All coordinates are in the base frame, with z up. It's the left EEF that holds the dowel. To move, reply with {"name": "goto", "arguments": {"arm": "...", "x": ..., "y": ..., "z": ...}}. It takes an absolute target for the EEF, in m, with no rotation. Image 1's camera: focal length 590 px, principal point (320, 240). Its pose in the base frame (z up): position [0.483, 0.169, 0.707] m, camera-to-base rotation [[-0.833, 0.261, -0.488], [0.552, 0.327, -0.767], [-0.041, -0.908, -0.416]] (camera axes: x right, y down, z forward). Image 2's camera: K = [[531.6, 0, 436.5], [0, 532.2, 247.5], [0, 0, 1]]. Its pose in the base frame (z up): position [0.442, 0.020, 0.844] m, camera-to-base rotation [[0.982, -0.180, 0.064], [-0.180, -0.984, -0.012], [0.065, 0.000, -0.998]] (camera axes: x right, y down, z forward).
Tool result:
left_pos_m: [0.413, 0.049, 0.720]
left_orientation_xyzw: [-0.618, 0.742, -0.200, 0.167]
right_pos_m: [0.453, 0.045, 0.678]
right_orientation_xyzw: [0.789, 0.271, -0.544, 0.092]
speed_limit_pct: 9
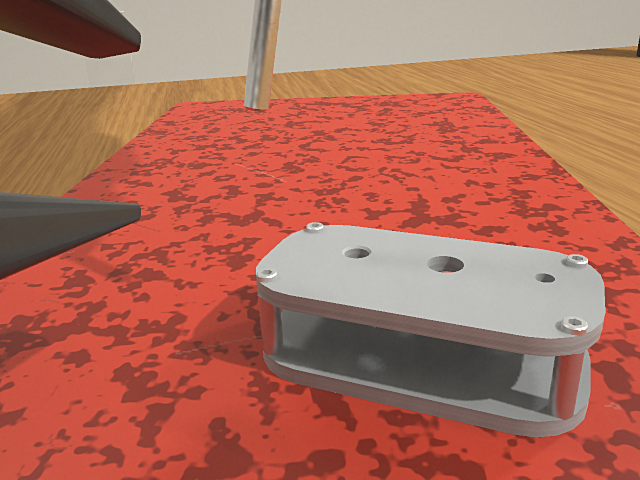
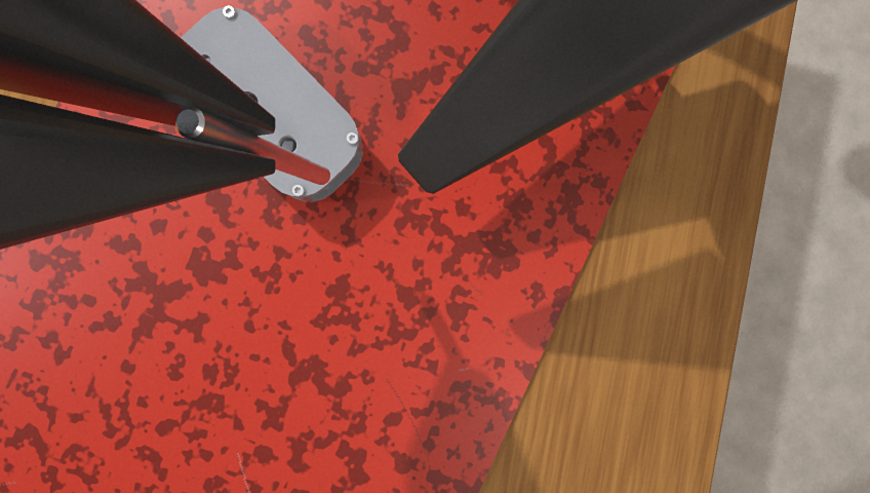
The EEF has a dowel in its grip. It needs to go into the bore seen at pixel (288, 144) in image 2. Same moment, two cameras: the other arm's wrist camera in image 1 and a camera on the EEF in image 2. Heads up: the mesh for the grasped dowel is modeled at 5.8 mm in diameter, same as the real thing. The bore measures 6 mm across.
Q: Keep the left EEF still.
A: {"name": "goto", "arguments": {"arm": "left", "x": 0.413, "y": 0.049, "z": 0.720}}
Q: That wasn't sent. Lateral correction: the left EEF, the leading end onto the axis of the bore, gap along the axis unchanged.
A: {"name": "goto", "arguments": {"arm": "left", "x": 0.399, "y": 0.068, "z": 0.720}}
